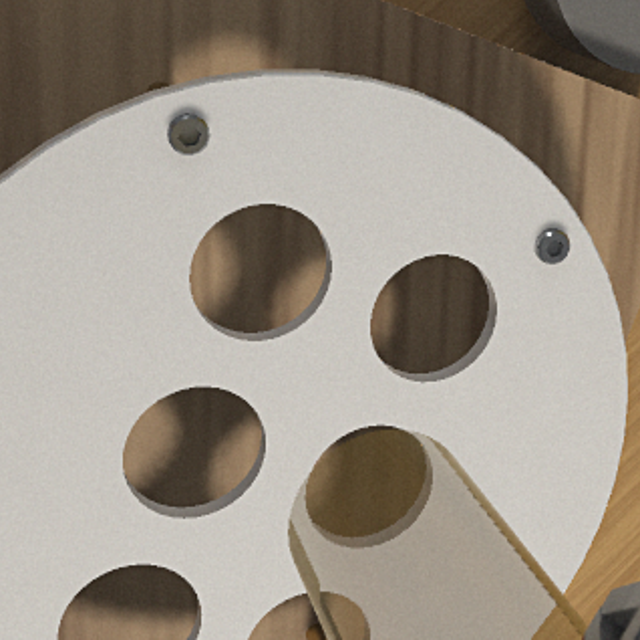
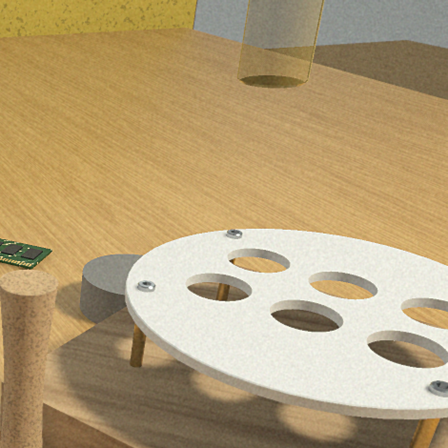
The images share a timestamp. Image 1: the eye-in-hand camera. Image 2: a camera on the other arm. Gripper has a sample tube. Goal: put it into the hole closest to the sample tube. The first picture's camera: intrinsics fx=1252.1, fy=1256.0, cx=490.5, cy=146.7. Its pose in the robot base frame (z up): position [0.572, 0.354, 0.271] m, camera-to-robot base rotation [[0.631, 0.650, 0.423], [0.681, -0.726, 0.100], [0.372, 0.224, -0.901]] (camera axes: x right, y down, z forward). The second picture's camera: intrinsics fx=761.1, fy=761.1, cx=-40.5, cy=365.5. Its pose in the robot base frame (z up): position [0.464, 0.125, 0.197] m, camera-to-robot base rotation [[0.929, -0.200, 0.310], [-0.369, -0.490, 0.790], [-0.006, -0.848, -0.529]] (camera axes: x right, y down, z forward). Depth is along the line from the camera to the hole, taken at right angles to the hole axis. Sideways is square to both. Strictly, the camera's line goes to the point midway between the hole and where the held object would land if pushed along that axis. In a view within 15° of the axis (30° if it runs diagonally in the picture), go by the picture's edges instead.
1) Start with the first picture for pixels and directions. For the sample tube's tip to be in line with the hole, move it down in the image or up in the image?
up

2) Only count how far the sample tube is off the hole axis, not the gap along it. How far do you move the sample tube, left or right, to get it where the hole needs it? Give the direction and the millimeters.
2.3 mm right

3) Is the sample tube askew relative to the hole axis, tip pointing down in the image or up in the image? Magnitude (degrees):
down, 1 degree
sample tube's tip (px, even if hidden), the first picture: (378, 514)
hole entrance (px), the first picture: (262, 273)
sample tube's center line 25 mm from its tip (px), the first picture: (449, 631)
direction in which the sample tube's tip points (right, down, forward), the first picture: [-0.36, -0.20, 0.91]
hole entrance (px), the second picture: (218, 286)
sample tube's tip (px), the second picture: (271, 81)
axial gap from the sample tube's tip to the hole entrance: 75.8 mm
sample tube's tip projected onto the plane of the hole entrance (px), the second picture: (229, 291)
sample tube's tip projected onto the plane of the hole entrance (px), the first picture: (250, 298)

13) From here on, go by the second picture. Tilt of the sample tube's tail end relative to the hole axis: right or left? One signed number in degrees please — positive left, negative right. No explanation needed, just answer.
+1
